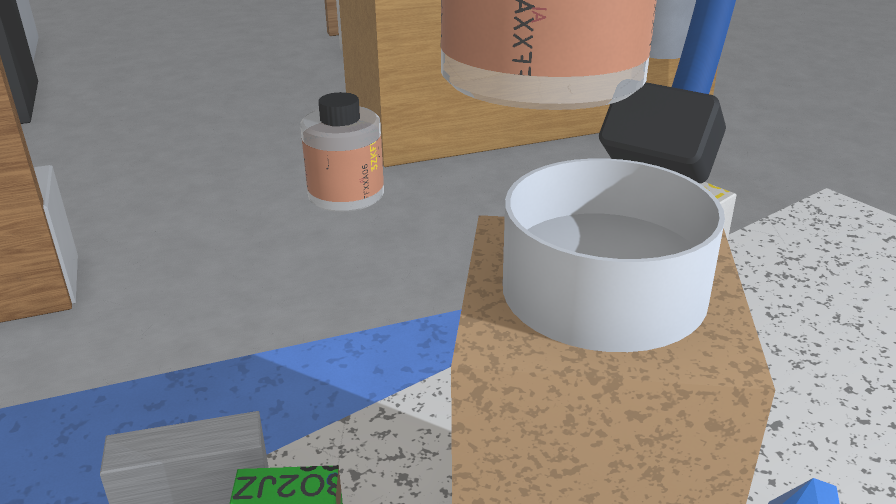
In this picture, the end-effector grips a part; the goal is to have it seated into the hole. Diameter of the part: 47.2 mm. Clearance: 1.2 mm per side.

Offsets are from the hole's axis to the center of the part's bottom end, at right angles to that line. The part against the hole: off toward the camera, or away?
away
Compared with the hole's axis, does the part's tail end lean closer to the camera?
No
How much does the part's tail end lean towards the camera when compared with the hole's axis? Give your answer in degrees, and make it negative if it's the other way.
-3
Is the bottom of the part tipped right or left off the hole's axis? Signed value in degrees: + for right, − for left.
-1
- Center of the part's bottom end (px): [542, 79]
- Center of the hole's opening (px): [612, 204]
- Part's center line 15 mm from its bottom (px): [546, 14]
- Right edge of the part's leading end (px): [636, 85]
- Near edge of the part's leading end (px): [535, 109]
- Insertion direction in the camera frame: [0.01, 0.85, 0.52]
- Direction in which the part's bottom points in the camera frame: [-0.01, 0.88, 0.47]
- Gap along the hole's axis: 2.86 cm
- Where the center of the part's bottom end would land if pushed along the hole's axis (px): [536, 189]
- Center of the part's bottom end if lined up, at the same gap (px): [625, 92]
